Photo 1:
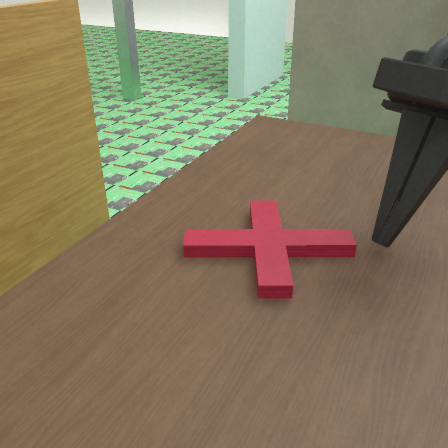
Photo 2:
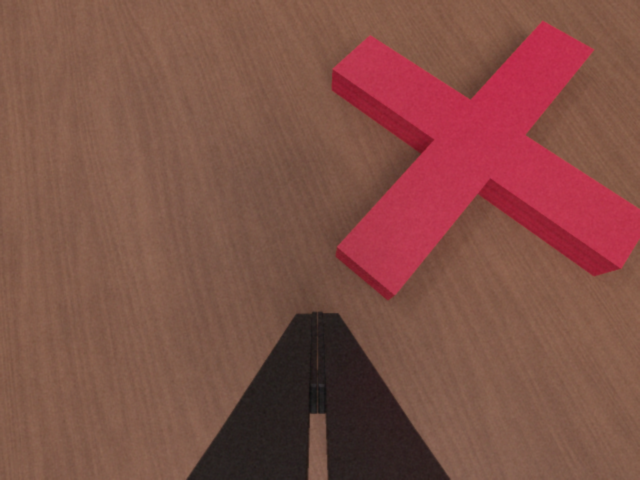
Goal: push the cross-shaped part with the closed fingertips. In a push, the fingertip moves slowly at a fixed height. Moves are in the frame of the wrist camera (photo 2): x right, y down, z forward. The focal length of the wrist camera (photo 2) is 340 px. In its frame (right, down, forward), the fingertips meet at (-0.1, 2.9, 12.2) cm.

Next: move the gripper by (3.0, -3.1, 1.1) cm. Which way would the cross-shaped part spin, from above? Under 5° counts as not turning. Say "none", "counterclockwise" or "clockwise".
none
